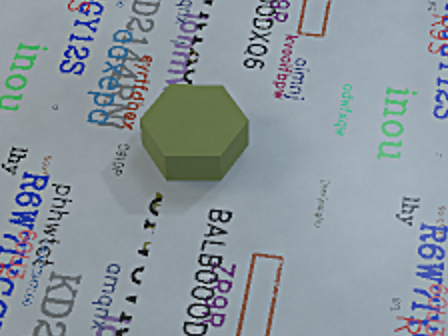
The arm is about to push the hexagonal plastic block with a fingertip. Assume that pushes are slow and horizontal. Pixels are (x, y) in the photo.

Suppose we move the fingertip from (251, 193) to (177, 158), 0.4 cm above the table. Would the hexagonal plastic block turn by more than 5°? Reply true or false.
true
